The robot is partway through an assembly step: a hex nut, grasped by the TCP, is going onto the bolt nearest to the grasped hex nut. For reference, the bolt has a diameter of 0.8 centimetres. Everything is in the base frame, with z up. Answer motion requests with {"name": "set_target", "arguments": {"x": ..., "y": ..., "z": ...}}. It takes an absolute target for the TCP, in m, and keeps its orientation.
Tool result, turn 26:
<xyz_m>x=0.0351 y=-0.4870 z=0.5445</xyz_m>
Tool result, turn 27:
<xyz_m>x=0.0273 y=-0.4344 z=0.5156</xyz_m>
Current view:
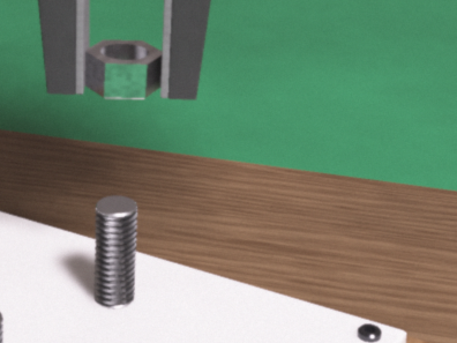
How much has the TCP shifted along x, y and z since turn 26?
x=-0.0078 y=0.0526 z=-0.0289
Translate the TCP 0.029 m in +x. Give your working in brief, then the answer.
Now at x=0.0273 y=-0.4344 z=0.5156
Move by x=0.0290 y=0.0000 z=0.0000
x: 0.0273 + 0.0290 = 0.0563
y: -0.4344 + 0.0000 = -0.4344
z: 0.5156 + 0.0000 = 0.5156
So: {"name": "set_target", "arguments": {"x": 0.0563, "y": -0.4344, "z": 0.5156}}
